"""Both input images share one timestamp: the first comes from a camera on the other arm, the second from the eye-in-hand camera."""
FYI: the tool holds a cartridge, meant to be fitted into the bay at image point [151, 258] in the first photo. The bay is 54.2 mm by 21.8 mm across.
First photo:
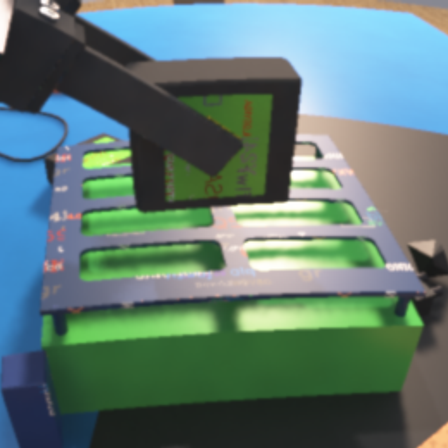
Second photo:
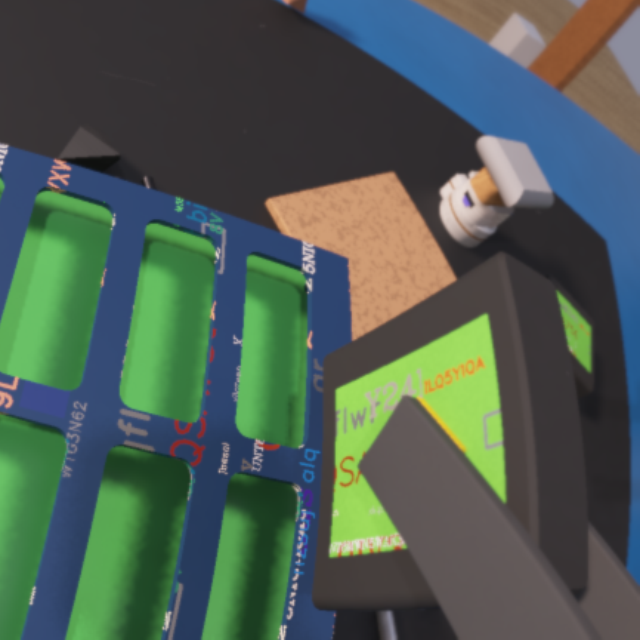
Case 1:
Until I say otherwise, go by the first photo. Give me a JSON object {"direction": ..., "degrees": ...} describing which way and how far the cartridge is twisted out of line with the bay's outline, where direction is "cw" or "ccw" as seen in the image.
{"direction": "ccw", "degrees": 2.2}

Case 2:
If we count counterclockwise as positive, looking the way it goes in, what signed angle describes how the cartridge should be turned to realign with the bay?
-2.2°

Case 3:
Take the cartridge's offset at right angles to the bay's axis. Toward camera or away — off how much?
2 mm toward the camera.

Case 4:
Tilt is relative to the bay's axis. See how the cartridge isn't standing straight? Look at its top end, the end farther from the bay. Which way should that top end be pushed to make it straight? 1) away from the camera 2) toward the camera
1

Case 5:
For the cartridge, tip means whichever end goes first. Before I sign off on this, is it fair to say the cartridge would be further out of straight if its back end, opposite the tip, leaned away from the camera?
No

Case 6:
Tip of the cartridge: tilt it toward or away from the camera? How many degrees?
Toward, 4.9°

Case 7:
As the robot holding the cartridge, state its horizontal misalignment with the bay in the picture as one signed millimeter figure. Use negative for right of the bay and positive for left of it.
-22 mm

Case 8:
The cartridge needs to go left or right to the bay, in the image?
Left

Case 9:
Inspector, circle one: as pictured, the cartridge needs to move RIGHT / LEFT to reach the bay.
Left
